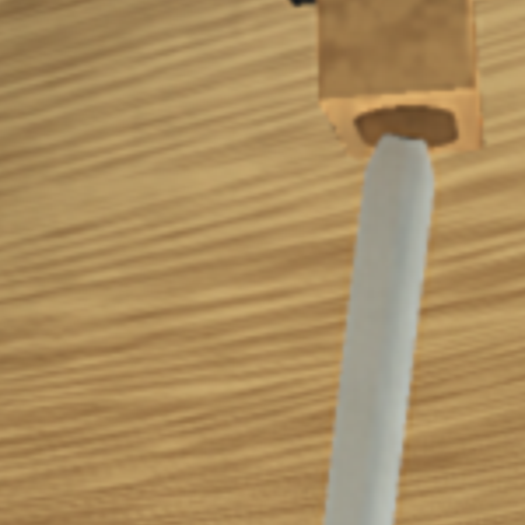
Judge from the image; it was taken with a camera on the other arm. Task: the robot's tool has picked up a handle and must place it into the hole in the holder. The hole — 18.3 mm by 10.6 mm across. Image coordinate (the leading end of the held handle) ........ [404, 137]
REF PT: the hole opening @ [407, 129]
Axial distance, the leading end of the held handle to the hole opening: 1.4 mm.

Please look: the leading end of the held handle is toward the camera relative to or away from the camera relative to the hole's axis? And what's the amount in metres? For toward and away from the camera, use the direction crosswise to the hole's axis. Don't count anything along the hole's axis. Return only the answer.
toward, 0.0020 m

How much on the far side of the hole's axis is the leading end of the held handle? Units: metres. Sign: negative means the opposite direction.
-0.0020

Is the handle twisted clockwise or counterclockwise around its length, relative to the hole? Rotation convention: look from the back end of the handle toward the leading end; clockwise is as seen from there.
clockwise

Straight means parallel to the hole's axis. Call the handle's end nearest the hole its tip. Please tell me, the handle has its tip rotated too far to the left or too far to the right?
Too far to the right.

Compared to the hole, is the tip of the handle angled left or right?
Right.

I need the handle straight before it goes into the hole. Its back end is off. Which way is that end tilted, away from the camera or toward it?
Away from the camera.

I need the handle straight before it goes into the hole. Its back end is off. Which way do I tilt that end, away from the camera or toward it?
Toward the camera.

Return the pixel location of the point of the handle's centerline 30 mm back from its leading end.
[370, 413]

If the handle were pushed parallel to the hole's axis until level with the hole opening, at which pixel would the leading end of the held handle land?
[403, 124]

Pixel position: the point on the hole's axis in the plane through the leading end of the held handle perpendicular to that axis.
[408, 141]
